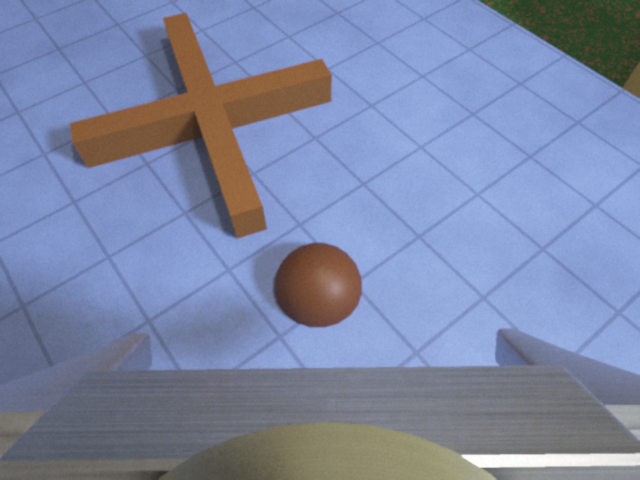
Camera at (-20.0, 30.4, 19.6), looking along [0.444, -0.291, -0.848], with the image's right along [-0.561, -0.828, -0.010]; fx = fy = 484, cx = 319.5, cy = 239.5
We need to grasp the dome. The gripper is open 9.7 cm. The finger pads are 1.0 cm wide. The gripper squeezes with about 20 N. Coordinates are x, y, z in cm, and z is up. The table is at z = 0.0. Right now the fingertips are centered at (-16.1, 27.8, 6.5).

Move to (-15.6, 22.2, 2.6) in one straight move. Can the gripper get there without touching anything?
Yes

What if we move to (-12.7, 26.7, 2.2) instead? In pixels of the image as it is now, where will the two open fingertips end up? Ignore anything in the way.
(174, 301) and (420, 298)

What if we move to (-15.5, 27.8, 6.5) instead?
(143, 333) and (482, 329)

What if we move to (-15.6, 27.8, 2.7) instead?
(179, 375) and (454, 372)

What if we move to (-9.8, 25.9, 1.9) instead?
(164, 244) and (389, 241)

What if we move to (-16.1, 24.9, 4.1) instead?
(251, 325) and (536, 322)

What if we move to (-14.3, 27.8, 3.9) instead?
(152, 331) and (435, 328)
